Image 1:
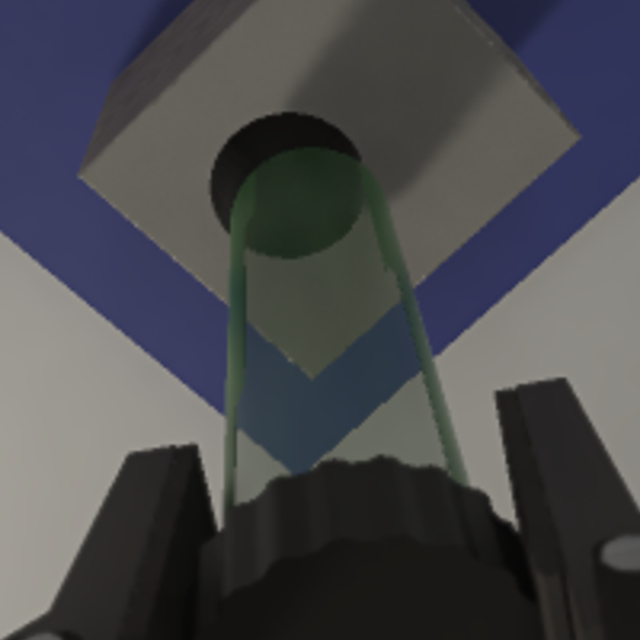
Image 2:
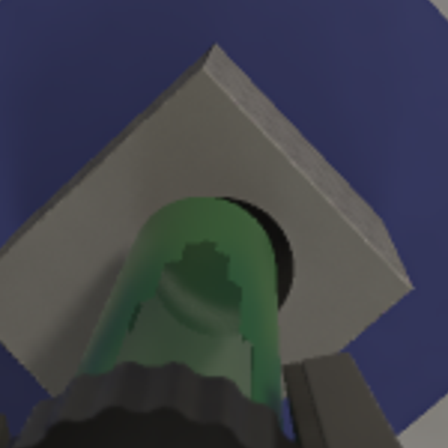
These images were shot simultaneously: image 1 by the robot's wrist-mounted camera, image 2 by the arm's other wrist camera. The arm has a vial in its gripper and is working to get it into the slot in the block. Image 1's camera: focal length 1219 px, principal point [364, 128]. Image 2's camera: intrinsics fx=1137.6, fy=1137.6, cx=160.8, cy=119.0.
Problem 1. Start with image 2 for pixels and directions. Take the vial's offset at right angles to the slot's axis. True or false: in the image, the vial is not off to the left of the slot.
False
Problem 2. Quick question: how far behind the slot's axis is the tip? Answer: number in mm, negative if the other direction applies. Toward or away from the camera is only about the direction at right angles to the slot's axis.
-2
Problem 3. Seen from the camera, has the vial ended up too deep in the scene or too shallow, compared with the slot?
Too shallow
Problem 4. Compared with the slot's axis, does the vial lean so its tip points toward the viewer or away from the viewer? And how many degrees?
0°
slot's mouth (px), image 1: [288, 187]
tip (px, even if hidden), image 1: [310, 220]
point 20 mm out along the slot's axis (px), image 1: [292, 232]
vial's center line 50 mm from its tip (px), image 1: [329, 367]
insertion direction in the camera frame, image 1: [-0.09, -0.32, 0.94]
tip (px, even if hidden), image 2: [202, 266]
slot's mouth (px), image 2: [222, 267]
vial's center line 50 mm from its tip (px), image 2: [184, 361]
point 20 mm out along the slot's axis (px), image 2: [218, 298]
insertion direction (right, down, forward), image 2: [0.09, -0.14, 0.99]
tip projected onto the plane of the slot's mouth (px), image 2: [204, 253]
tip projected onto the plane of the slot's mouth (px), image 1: [308, 200]
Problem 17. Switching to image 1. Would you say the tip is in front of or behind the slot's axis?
behind
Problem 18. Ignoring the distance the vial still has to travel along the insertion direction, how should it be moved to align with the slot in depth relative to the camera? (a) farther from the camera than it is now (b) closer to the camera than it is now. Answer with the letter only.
b
